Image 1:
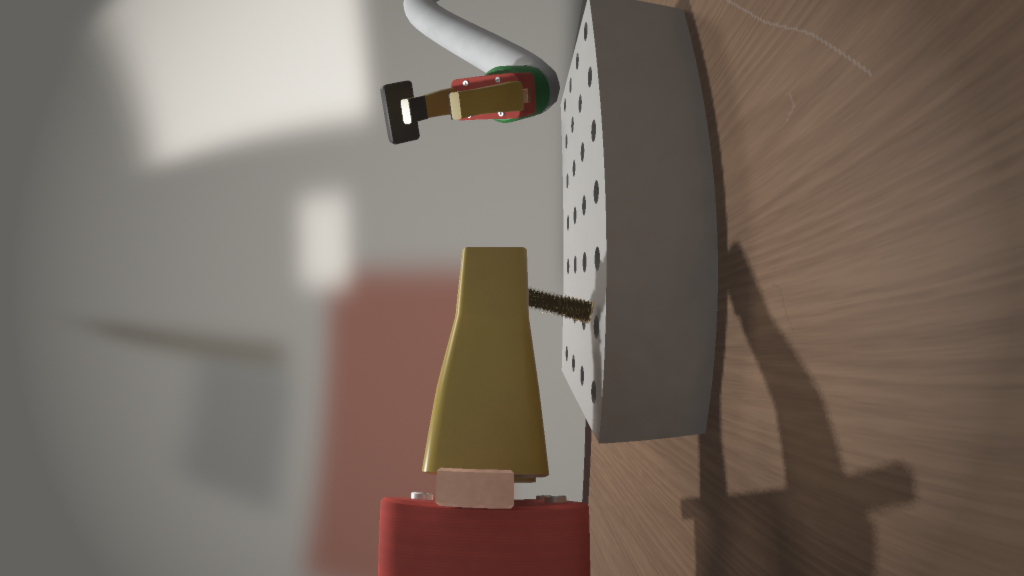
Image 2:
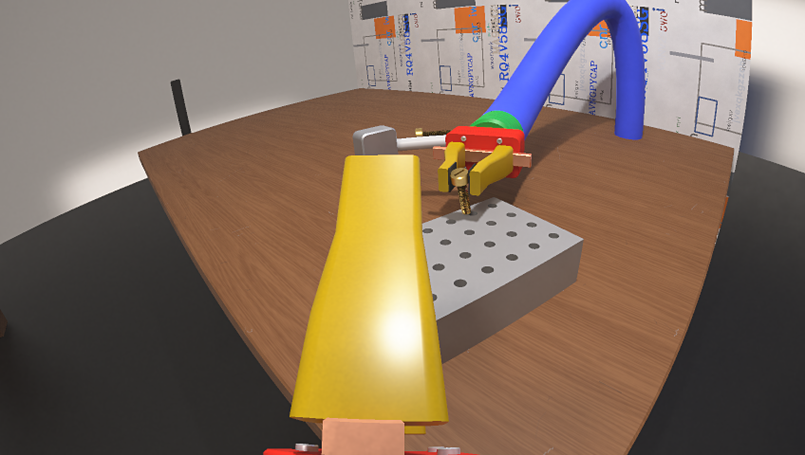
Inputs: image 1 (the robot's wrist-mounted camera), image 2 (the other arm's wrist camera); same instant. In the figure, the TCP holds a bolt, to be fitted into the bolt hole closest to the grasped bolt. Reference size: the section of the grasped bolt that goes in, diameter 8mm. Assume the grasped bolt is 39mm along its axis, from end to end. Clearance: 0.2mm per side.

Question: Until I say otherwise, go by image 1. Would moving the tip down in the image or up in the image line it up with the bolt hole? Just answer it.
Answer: Down
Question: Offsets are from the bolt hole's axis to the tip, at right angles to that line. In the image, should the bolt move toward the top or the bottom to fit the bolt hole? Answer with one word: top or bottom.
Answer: bottom
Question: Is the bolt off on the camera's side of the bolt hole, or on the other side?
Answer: the camera's side
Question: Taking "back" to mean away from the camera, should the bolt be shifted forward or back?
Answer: back
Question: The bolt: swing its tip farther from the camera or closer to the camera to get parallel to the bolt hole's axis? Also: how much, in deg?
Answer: 3° farther
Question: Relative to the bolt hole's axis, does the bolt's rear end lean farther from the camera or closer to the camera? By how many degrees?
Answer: 3° farther
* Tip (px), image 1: [590, 312]
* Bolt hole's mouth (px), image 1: [596, 327]
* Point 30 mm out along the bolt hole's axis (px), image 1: [506, 327]
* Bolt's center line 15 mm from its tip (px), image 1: [546, 301]
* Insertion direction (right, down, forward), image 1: [1.00, 0.01, -0.01]
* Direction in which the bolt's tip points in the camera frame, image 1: [0.97, 0.24, -0.08]
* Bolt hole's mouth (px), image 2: [472, 213]
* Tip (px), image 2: [466, 211]
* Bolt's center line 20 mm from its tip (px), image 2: [463, 192]
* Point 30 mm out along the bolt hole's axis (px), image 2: [472, 180]
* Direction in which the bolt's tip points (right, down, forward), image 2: [0.24, 0.75, 0.61]
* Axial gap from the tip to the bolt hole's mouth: 0.0024 m
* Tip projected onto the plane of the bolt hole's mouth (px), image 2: [466, 214]
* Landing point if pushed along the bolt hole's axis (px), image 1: [597, 312]
